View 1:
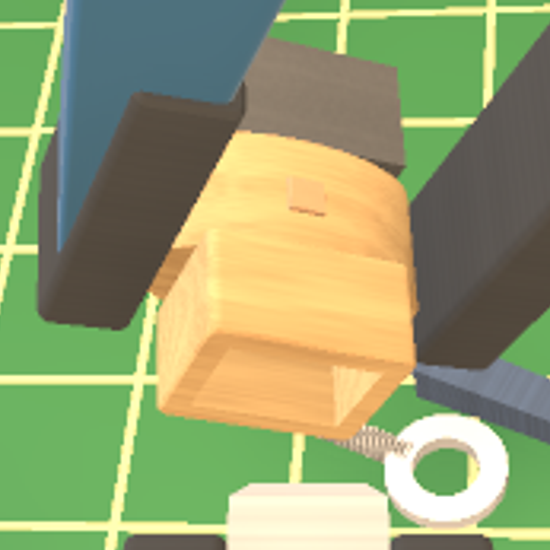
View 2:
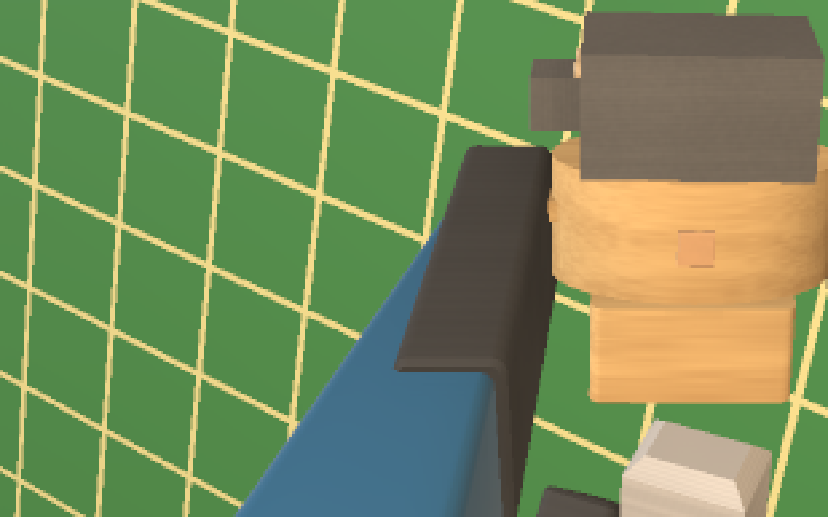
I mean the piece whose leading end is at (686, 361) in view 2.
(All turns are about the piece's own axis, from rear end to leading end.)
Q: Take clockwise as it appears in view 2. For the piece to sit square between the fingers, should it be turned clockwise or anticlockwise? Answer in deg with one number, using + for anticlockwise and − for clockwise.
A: -3
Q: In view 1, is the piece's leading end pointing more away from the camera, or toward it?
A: toward
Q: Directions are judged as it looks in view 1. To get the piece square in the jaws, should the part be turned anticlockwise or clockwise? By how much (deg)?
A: 3 degrees anticlockwise
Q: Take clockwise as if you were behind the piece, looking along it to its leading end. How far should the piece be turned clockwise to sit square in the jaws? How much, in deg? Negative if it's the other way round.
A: 3
